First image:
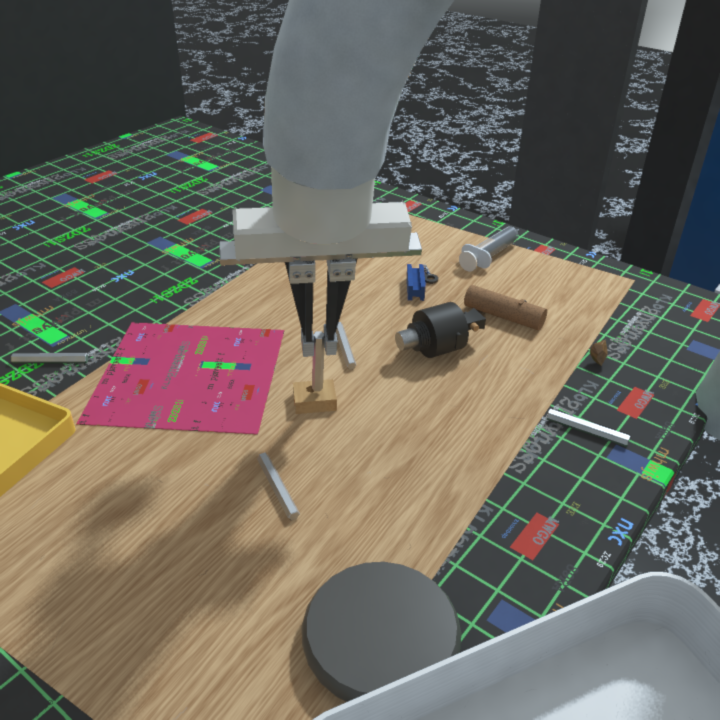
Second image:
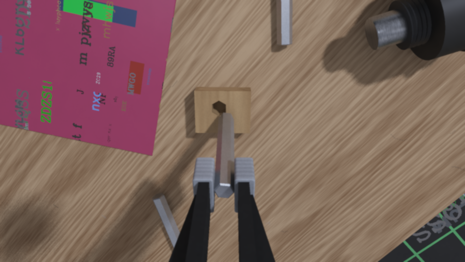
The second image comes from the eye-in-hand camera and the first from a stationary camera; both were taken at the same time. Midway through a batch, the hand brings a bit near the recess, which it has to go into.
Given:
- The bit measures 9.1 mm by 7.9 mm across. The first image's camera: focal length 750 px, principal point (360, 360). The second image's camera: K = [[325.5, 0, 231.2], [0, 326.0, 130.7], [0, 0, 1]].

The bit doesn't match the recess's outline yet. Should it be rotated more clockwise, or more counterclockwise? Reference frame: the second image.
It should be rotated more clockwise.
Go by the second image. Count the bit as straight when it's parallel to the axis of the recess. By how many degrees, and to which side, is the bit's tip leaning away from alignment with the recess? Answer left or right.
3 degrees, left
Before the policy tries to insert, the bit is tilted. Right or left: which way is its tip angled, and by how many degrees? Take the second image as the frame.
Left, 3 degrees
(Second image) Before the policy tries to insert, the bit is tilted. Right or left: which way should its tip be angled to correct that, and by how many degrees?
Right, 3 degrees
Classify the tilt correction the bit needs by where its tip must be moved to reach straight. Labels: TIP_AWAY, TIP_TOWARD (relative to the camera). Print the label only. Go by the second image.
TIP_AWAY
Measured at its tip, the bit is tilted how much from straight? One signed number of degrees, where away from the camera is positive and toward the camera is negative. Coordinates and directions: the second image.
-12°
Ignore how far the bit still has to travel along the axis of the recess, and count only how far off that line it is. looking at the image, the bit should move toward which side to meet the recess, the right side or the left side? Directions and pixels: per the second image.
the left side
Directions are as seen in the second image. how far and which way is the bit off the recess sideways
5.3 mm right
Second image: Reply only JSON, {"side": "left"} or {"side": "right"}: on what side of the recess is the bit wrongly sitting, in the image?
{"side": "right"}
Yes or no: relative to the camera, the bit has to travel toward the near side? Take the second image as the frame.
Yes
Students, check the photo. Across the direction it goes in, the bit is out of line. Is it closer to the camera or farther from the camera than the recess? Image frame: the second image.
Farther
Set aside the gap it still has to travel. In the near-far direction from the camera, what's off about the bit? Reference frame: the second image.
It's too far from the camera.
